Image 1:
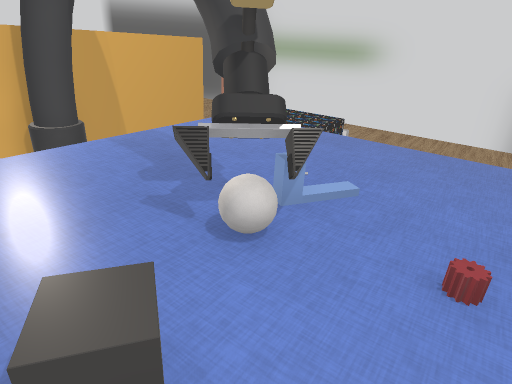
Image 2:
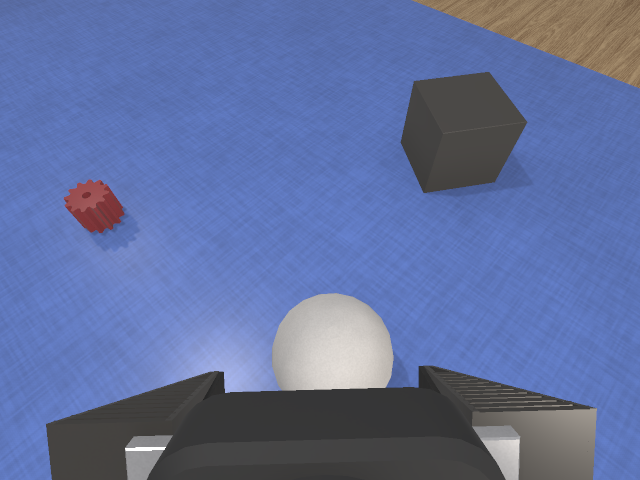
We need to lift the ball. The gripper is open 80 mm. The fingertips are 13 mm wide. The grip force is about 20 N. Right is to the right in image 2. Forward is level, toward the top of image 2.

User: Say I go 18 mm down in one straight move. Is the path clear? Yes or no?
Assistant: No
